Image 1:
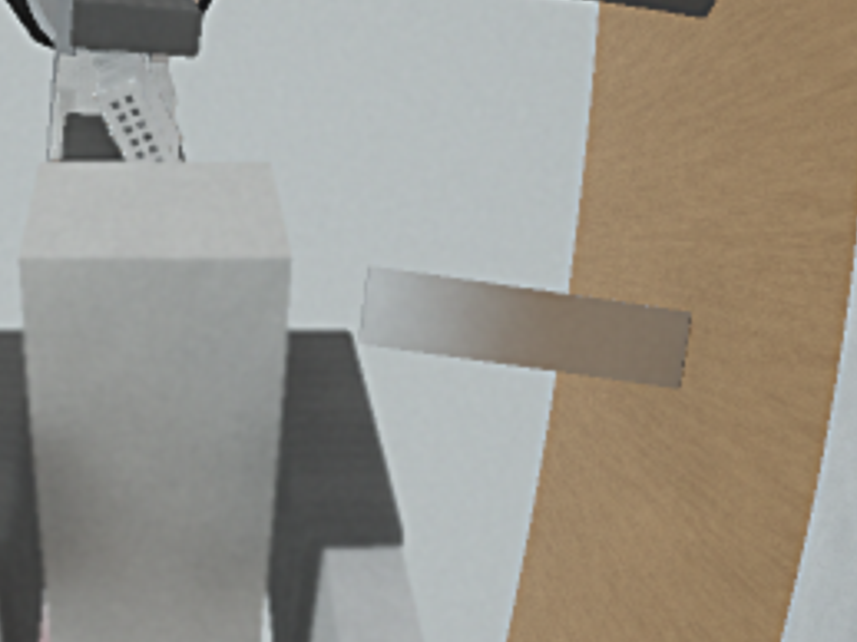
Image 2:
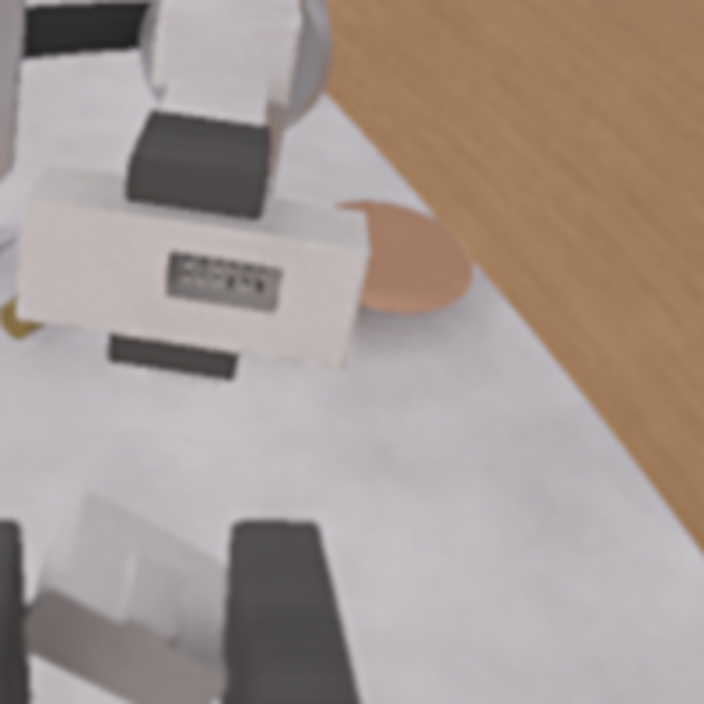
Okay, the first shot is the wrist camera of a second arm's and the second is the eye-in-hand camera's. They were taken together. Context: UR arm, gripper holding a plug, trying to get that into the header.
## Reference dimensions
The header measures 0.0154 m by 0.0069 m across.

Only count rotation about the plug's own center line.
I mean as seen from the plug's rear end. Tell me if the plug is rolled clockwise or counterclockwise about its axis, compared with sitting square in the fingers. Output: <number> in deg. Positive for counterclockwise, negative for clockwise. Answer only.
-30
